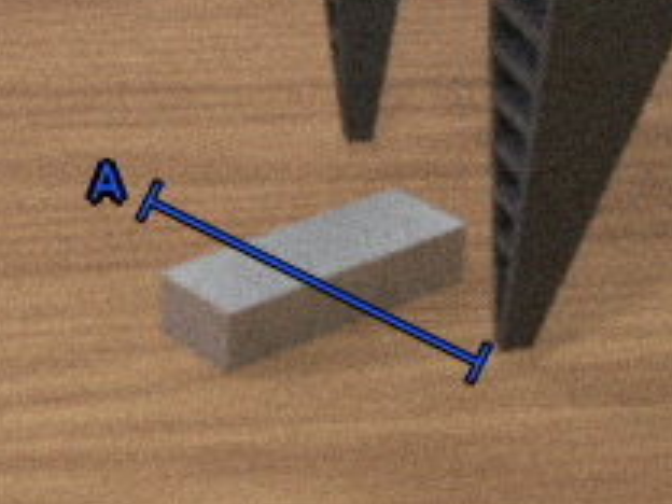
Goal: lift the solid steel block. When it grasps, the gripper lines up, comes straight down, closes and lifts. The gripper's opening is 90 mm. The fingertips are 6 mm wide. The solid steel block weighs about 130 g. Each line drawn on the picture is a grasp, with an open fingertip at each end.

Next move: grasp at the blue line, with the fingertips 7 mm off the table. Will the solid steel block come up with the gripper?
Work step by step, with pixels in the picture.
Open fingertips: (149, 201) and (478, 363)
Way in: clear.
The fingers overlap it by 6 mm from their tips.
Width at the pads: 20 mm
Once gripped, the pads press on it head-on.
Weight: about 130 g
Center of mass: (314, 277), 2 mm horizontally from the middle of where it's gripped
The pads can hold that.
Answer: Yes
